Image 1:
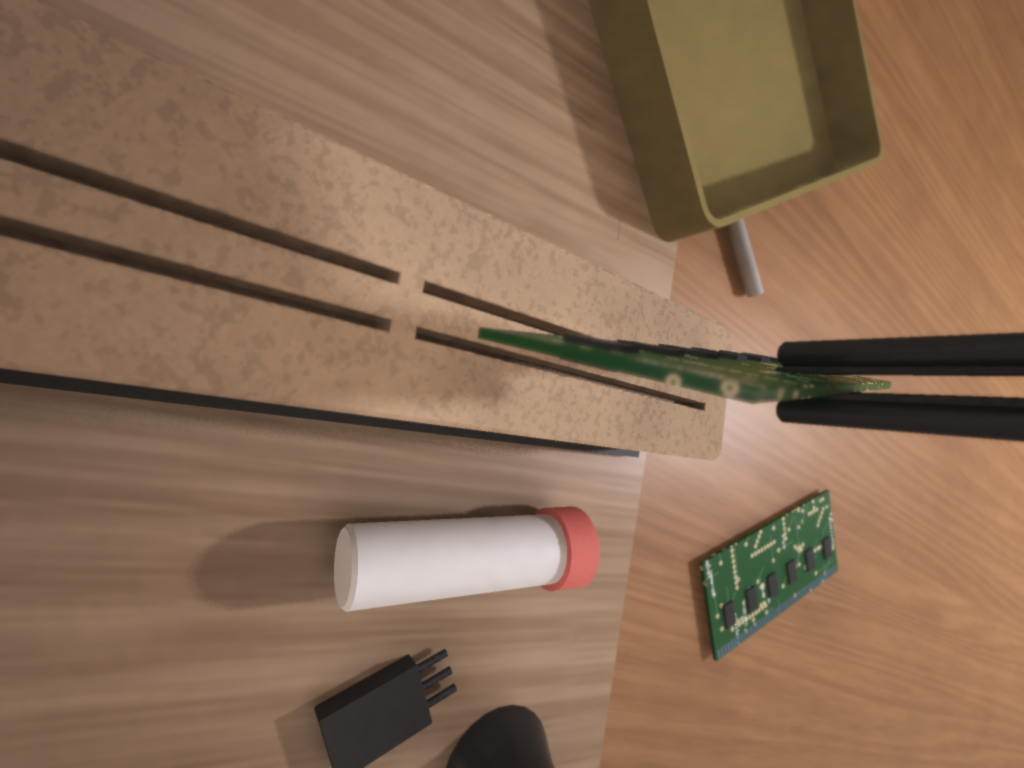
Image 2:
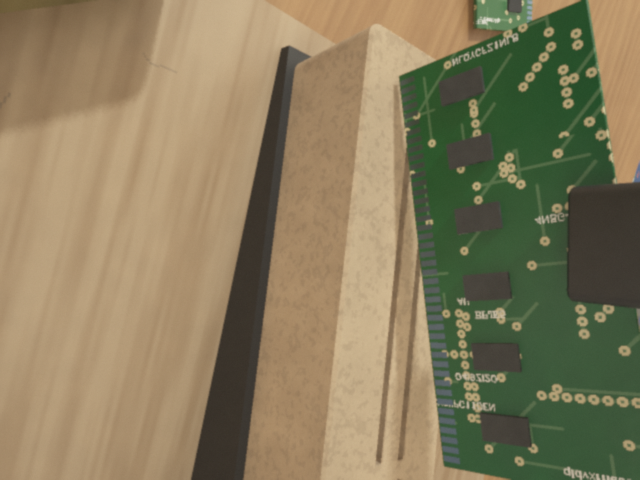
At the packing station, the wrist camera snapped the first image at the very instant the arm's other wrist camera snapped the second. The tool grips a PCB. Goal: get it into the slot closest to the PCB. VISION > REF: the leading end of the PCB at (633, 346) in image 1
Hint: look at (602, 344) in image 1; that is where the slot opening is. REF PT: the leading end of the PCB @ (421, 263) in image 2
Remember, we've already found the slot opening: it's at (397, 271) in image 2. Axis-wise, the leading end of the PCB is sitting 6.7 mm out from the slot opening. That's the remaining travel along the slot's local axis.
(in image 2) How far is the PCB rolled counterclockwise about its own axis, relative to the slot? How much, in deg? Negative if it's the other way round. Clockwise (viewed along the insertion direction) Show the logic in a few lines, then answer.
Across its leading end, its midline runs from (400, 85) to (443, 454)
Matched to the slot, that would run from (414, 94) to (429, 463)
So it's rolled about 9° counterclockwise
Answer: 9
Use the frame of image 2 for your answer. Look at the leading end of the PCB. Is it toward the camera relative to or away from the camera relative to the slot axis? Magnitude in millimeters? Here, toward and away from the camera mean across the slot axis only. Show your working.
Image 2: leading end at (421, 263), slot at (397, 271)
Image 1: leading end at (633, 346), slot at (602, 344)
Let g be the gap along the axis, d the offset away from image 2's camera, and s the offset downward in image 2
s ≈ -2.1 mm
In image 2 it looks 5.2 mm out along the axis: 0.75 g + 0.66 d + 0.01 s = 5.2
In image 1 it looks 0.6 mm across the axis (down is positive): 0.99 d - 0.16 s = 0.6
Solving: g = 6.7 mm, d = 0.3 mm
Answer: away, 0.3 mm
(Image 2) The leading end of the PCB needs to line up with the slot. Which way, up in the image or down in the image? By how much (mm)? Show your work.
Leading end at (421, 263), slot at (397, 271)
Gap along the axis ≈ 6.7 mm
Pushed straight in, it lands at (398, 262)
Its miss has a component of 8.7 px up in the image
Scale that way ≈ 4.23 px/mm
Offset = 8.7 / 4.23 = 2.1 mm
Answer: down, 2.1 mm
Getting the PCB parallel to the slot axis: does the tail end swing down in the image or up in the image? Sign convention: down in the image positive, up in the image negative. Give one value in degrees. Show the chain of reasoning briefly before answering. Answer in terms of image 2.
Leading end at (421, 263)
20 mm back along its center line: (512, 253)
If it were straight, that would be at (504, 267)
The difference has a component of 14.1 px up in the image
At about 5.13 px/mm, that's 14.1 / 5.13 = 2.7 mm
Its tail end leans asin(2.7 / 20) = 8° that way, so its leading end points down in the image
Answer: 8
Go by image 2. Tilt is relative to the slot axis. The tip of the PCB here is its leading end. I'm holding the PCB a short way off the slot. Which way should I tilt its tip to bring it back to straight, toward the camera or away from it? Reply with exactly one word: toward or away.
away
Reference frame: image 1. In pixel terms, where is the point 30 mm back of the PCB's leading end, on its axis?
(788, 376)
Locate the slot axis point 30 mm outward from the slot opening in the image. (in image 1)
(738, 339)
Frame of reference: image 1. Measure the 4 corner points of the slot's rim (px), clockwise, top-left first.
(434, 283), (704, 374), (703, 381), (432, 295)
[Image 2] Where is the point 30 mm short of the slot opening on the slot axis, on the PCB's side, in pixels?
(519, 278)
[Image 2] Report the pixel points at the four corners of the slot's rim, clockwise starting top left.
(411, 98), (416, 101), (382, 455), (376, 457)
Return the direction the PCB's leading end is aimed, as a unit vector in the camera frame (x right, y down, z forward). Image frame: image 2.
[-0.76, 0.13, 0.64]
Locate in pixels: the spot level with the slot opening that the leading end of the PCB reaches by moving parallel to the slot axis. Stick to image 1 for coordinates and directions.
(608, 347)
